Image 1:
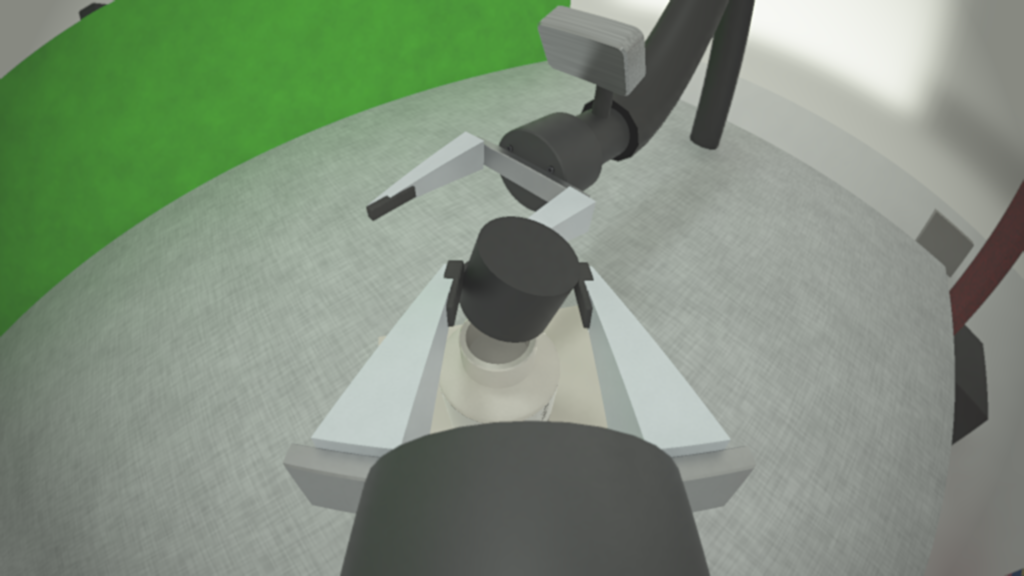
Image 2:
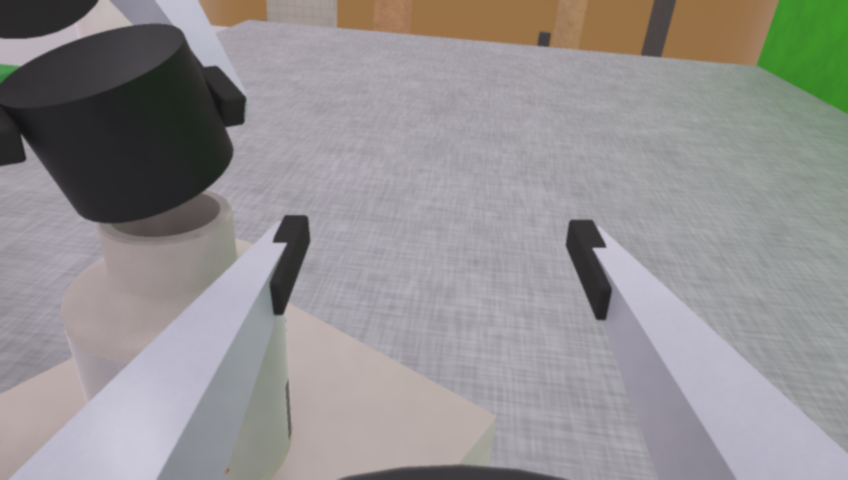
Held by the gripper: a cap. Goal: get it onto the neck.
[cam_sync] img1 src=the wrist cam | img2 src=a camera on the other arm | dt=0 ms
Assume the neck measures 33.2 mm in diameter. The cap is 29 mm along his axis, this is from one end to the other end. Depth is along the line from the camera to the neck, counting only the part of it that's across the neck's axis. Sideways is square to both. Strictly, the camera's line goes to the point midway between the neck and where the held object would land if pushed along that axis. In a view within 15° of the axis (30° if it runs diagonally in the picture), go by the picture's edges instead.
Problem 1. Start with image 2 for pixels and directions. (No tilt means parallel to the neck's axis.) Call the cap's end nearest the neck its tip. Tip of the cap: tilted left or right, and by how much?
Right by 17°

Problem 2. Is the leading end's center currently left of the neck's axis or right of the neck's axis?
left

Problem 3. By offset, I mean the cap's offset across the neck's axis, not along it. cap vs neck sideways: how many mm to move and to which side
1 mm, right

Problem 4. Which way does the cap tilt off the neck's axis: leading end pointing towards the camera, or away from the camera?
away

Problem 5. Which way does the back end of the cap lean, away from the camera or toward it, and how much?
Toward the camera, 6 degrees.

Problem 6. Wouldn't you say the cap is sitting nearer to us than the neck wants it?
Yes

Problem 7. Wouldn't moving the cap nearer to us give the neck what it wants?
No
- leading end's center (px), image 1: (505,302)
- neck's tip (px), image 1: (497,336)
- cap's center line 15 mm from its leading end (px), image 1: (517,277)
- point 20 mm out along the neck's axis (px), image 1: (497,306)
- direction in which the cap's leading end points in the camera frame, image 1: [-0.31, 0.65, 0.69]
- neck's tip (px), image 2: (166,211)
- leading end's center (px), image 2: (155,172)
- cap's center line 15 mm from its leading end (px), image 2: (125,118)
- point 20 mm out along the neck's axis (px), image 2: (154,139)
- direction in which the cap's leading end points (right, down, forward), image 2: [0.16, 0.74, 0.65]
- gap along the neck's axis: 14 mm
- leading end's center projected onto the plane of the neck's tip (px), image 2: (164,224)
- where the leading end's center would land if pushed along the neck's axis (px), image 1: (505,323)
